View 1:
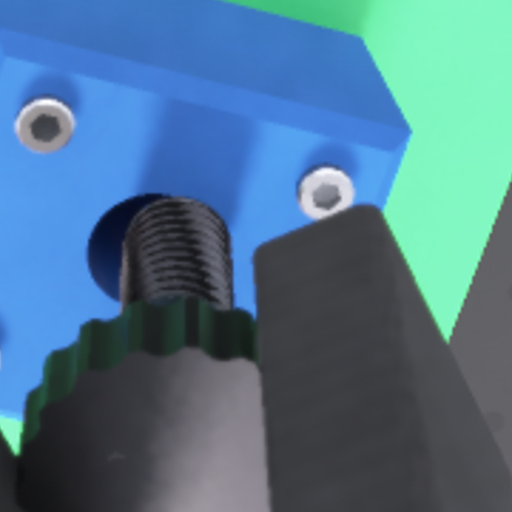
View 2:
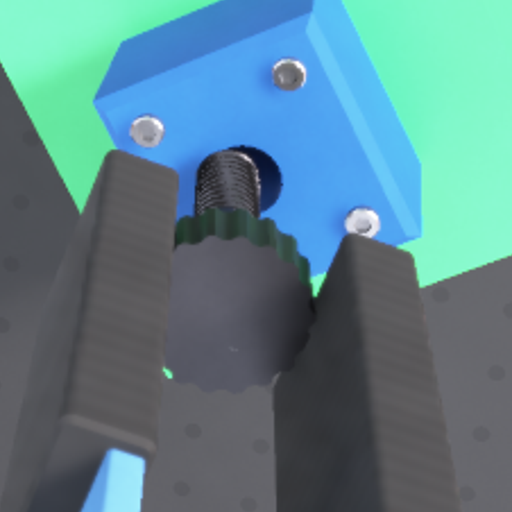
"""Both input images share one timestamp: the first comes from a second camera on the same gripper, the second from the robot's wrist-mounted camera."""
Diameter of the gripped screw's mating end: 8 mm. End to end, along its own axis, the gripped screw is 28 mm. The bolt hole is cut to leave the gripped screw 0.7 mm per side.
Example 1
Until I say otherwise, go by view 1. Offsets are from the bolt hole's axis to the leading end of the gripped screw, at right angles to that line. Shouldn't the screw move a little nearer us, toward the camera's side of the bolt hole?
No

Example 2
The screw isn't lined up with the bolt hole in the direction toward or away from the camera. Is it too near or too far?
Too near

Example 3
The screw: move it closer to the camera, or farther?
Farther

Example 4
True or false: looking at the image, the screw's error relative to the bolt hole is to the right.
True

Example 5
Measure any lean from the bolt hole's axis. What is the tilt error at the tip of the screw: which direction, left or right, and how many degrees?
Right, 6°

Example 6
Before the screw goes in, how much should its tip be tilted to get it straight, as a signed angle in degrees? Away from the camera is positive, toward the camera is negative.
+2°

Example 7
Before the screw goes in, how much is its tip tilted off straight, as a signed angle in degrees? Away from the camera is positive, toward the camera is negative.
-2°
